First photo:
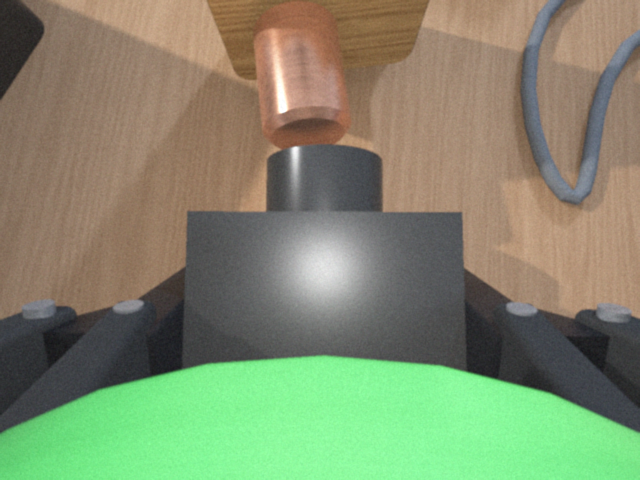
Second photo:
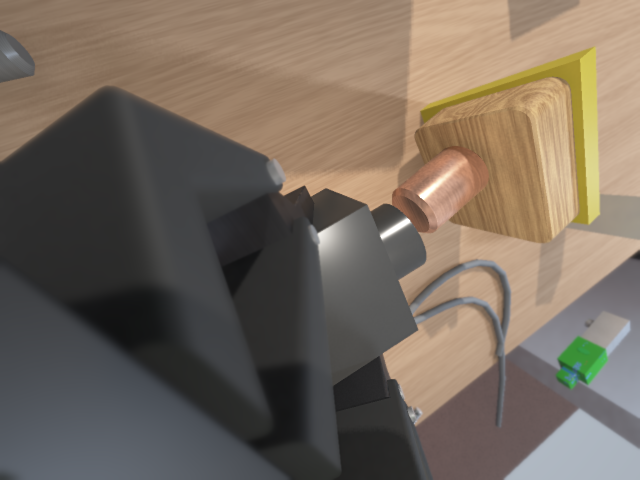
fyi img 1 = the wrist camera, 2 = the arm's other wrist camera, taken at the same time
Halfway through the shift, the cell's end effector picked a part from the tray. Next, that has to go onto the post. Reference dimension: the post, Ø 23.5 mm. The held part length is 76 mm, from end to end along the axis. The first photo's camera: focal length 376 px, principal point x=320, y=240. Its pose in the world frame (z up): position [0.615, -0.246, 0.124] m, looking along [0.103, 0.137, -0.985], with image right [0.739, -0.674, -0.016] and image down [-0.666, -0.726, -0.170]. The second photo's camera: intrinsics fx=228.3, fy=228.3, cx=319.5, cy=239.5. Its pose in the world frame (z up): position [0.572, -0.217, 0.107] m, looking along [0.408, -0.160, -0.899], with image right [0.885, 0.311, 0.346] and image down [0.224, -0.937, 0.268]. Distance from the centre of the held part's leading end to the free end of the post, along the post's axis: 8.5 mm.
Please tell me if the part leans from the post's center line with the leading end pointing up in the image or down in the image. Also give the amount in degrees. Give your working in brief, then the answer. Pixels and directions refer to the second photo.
Leading end at x=401, y=234
30 mm back along its center line: x=338, y=272
If it were straight, that would be at x=345, y=282
The difference has a component of 12.0 px up in the image
At about 2.56 px/mm, that's 12.0 / 2.56 = 4.7 mm
Its rear end leans asin(4.7 / 30) = 9° that way, so its leading end points down in the image
Answer: 9° down
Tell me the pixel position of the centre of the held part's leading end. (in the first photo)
x=324, y=162
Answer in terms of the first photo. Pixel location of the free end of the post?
x=308, y=136
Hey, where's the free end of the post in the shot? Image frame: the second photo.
x=409, y=214
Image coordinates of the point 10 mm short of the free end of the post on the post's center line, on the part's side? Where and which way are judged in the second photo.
x=391, y=229
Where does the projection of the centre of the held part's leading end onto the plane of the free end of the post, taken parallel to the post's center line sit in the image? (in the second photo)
x=416, y=221
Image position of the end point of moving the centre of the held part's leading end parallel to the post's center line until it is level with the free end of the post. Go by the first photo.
x=320, y=131
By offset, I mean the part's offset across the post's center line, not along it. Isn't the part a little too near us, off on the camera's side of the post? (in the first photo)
Yes
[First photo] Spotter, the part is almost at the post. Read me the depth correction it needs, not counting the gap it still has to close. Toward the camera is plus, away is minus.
-2.0 mm
